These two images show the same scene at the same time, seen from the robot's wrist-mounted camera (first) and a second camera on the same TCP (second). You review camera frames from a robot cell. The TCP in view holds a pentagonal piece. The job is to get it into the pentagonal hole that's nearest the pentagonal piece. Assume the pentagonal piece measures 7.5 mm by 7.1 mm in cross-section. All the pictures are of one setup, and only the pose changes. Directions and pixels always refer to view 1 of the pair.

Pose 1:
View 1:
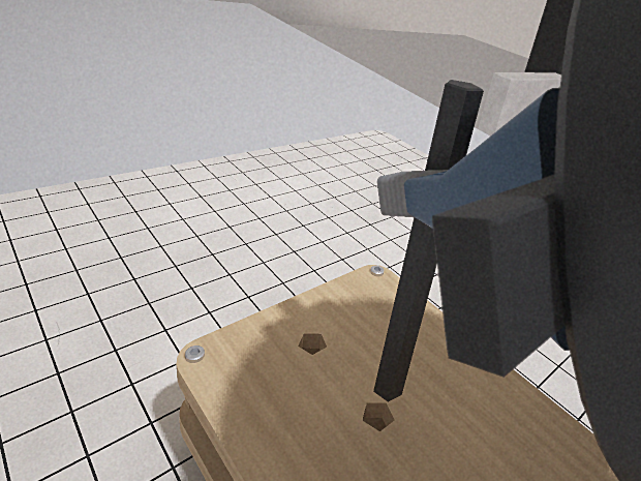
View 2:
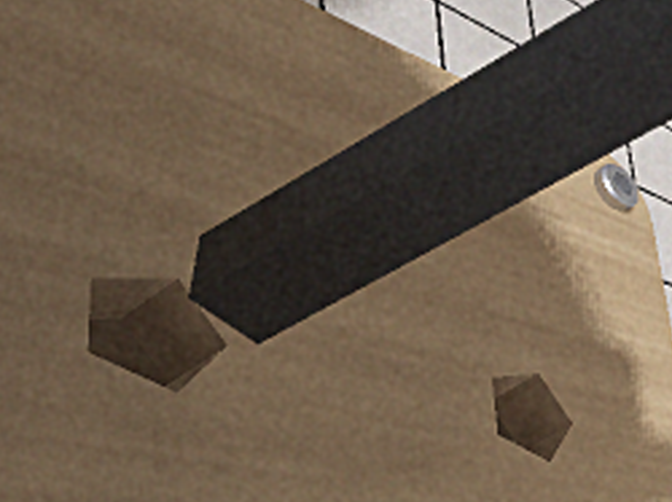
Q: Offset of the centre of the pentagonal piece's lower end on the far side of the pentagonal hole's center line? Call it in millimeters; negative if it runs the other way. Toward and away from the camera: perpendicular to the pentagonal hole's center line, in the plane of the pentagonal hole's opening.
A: 1
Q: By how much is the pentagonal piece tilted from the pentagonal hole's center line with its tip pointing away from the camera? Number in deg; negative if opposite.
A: -3
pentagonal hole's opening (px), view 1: [377, 415]
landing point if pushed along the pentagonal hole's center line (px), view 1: [381, 412]
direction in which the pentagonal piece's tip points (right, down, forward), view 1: [-0.17, 0.90, 0.41]

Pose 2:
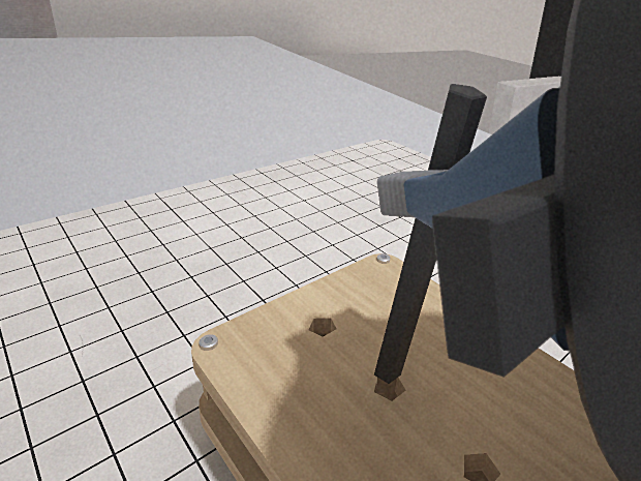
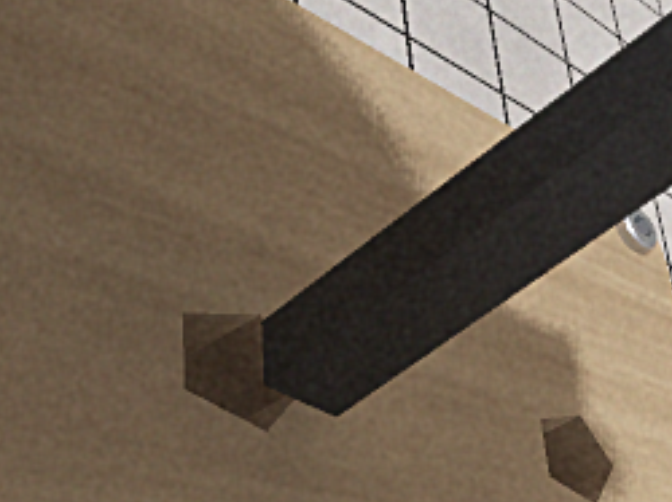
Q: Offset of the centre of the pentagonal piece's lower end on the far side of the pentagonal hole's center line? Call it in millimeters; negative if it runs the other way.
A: 2
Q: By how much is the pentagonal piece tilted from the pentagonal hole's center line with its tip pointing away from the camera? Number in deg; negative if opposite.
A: 5
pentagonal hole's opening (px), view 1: [389, 386]
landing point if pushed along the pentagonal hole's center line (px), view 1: [385, 380]
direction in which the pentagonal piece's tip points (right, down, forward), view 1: [-0.18, 0.85, 0.50]

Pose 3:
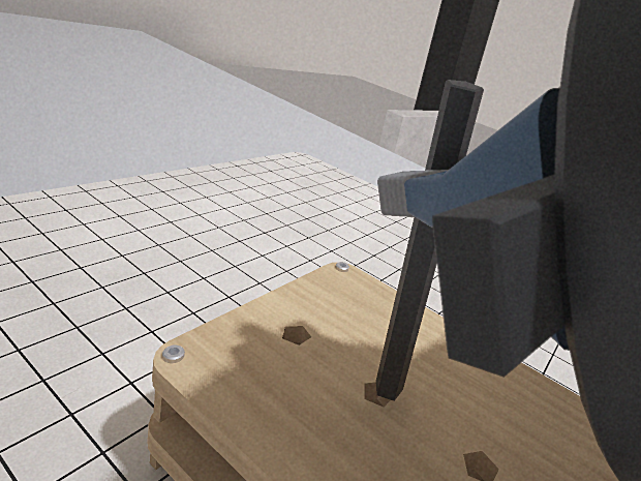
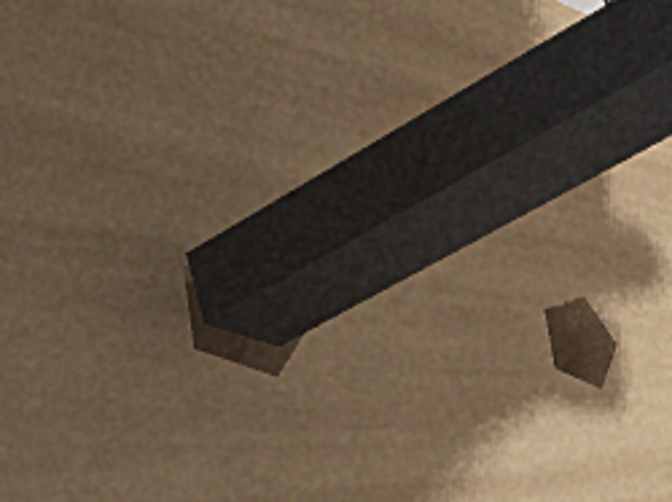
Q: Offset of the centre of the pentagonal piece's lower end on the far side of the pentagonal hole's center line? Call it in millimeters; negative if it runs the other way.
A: -1
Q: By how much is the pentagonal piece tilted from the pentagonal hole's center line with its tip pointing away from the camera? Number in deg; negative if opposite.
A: 5
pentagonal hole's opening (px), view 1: [378, 393]
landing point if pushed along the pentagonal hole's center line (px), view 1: [385, 398]
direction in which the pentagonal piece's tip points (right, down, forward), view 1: [-0.17, 0.90, 0.41]

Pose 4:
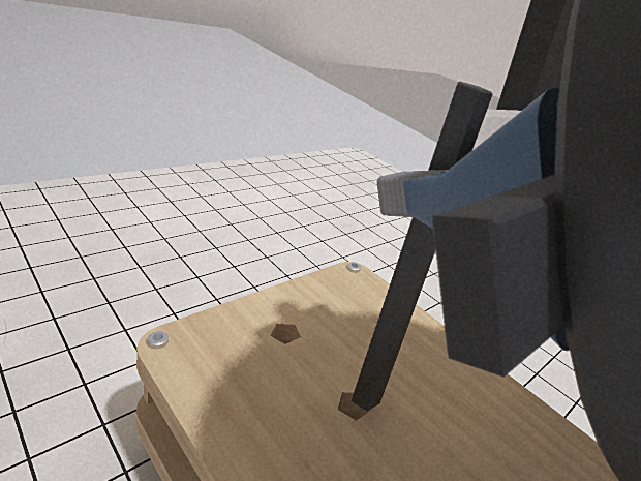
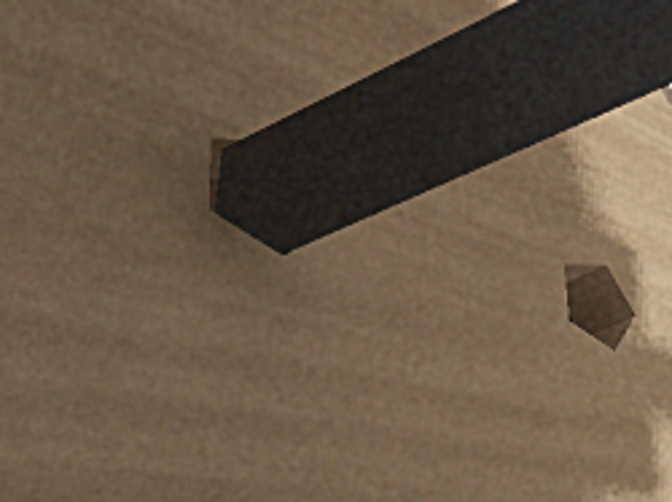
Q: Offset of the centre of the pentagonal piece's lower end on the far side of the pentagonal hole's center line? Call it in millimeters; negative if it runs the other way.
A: 1
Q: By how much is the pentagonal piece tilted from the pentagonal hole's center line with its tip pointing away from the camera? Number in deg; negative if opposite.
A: -3
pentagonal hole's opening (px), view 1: [354, 404]
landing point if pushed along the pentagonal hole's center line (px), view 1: [363, 404]
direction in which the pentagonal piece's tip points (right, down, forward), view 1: [-0.27, 0.90, 0.34]

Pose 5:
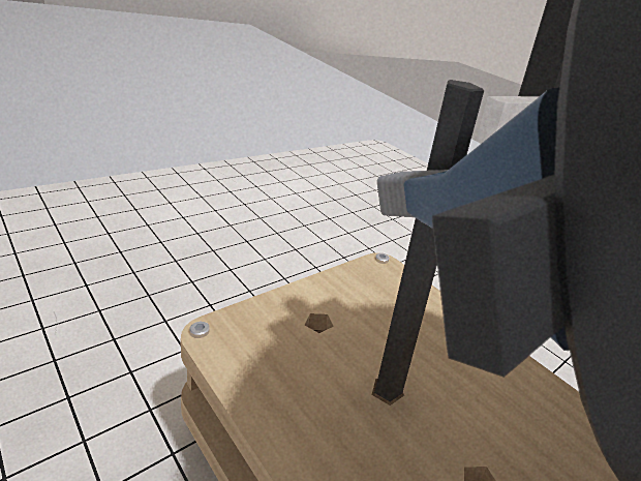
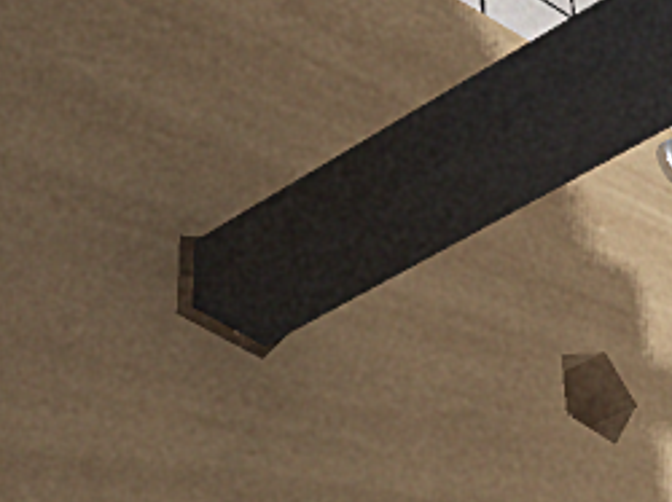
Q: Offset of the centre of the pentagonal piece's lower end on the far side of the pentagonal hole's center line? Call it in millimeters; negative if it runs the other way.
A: 0
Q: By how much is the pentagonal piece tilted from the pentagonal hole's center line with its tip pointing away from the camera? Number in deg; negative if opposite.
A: 0
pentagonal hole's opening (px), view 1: [387, 390]
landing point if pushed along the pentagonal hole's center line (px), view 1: [387, 390]
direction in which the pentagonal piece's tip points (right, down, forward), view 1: [-0.17, 0.90, 0.41]

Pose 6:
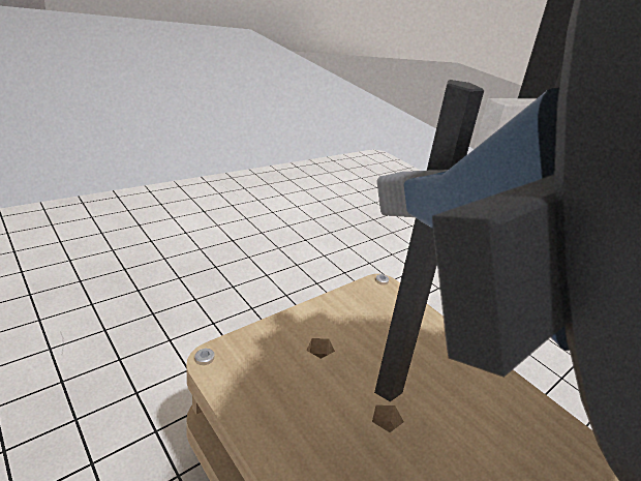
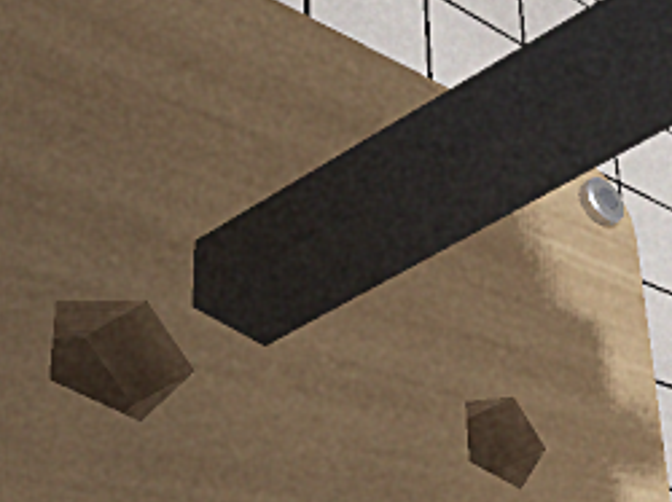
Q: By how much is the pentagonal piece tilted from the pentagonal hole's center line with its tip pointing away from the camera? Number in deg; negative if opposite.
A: 0
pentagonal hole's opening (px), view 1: [387, 417]
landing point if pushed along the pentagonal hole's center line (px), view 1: [381, 415]
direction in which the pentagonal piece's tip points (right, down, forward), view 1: [-0.17, 0.90, 0.41]
